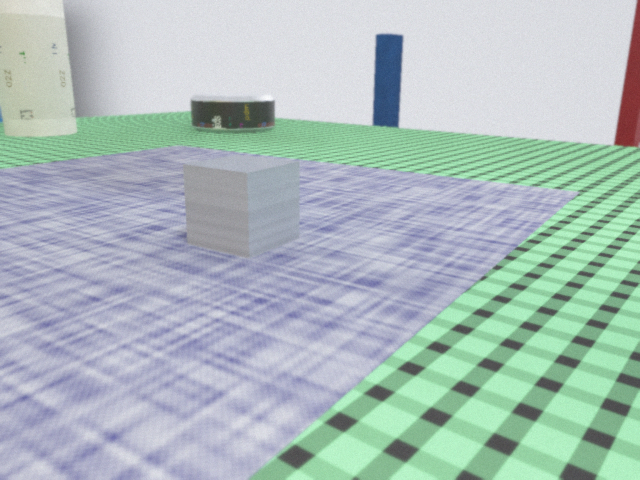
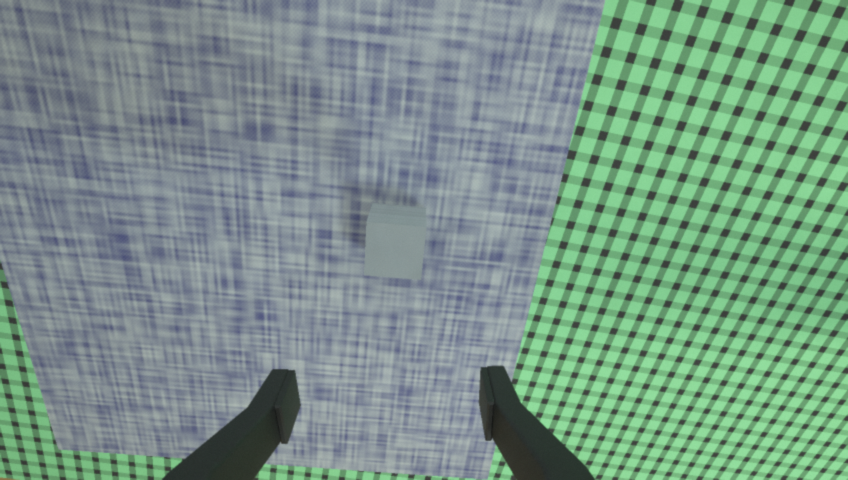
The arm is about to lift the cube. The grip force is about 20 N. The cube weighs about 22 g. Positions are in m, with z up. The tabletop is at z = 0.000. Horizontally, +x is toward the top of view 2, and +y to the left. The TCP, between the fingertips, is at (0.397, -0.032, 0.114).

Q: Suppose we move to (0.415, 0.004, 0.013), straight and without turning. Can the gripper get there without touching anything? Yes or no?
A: No

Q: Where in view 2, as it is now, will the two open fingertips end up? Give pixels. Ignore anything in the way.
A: (274, 222) and (385, 220)
